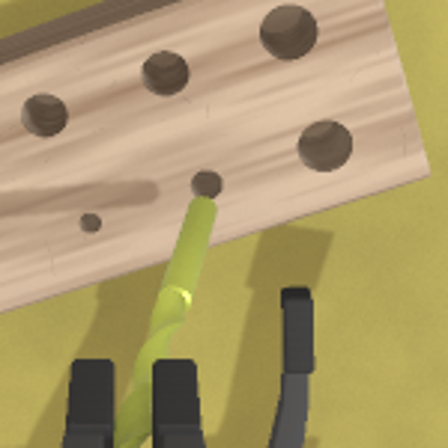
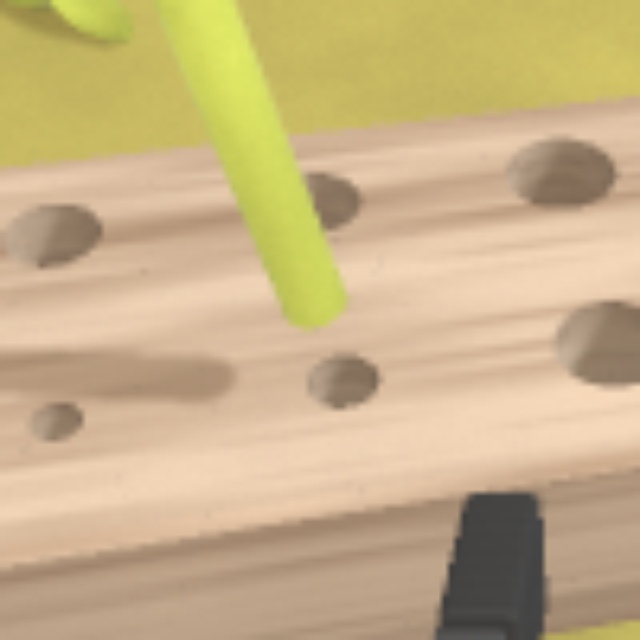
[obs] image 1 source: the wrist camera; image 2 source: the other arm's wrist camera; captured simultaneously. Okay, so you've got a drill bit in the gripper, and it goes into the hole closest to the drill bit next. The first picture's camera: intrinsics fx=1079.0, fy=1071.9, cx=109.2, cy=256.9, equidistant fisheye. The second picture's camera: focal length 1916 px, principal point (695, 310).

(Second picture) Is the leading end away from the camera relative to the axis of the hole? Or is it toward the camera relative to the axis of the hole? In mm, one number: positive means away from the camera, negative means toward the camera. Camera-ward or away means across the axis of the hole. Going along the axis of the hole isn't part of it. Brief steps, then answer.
The second picture: leading end at (318, 309), hole at (342, 381)
The first picture: leading end at (203, 208), hole at (206, 185)
Let g be the gap along the axis, d the offset away from the second picture's camera, and s the offset to the right in the second picture
s ≈ -1.5 mm
In the second picture it looks 6.8 mm out along the axis: 0.7 g + 0.72 d = 6.8
In the first picture it looks 4.6 mm out along the axis: 0.41 g - 0.9 d - 0.14 s = 4.6
Solving: g = 10.0 mm, d = -0.3 mm
Final answer: -0.3
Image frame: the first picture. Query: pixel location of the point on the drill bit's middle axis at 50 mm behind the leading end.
(160, 343)
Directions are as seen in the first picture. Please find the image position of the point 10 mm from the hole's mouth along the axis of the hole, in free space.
(209, 204)
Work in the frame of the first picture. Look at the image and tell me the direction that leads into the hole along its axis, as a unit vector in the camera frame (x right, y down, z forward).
[0.02, -0.46, 0.89]
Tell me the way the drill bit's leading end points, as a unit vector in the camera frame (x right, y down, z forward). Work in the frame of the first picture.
[0.21, -0.48, 0.85]
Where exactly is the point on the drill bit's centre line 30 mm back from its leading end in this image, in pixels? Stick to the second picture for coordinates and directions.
(212, 47)
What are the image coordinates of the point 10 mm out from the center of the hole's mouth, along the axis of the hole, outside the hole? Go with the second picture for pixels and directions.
(334, 305)
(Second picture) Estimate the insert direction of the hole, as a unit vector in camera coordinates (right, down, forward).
[-0.05, 0.72, 0.69]
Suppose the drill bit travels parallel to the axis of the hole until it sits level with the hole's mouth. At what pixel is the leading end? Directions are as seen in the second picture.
(327, 385)
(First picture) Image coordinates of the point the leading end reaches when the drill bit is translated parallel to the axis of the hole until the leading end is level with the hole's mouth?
(200, 188)
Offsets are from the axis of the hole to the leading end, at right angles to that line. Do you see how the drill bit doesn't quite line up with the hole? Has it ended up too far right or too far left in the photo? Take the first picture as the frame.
It's ended up too far left.
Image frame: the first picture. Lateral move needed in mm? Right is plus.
1.4 mm
